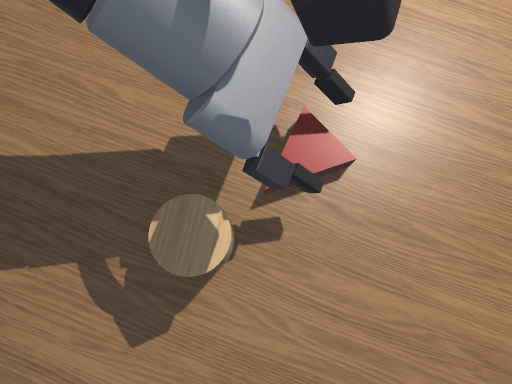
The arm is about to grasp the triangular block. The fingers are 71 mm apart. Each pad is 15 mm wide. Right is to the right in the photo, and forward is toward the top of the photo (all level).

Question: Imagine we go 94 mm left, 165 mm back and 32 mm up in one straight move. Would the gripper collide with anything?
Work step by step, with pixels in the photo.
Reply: Path of the gripper's tip: (330, 141) to (201, 379)
Height above the table: 46 mm to 77 mm
Nothing is in the way.
Answer: No
